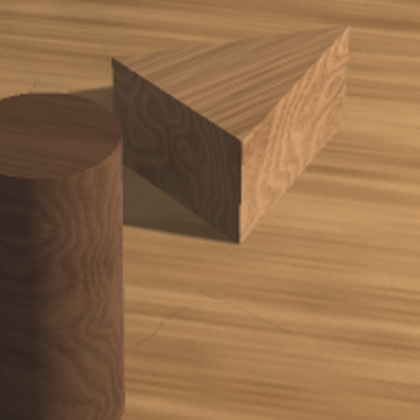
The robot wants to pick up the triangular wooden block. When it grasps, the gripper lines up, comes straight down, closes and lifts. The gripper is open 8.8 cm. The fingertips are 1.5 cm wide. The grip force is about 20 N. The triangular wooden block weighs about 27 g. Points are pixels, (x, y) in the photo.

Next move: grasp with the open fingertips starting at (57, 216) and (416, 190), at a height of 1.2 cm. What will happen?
It slips out as the fingers close.
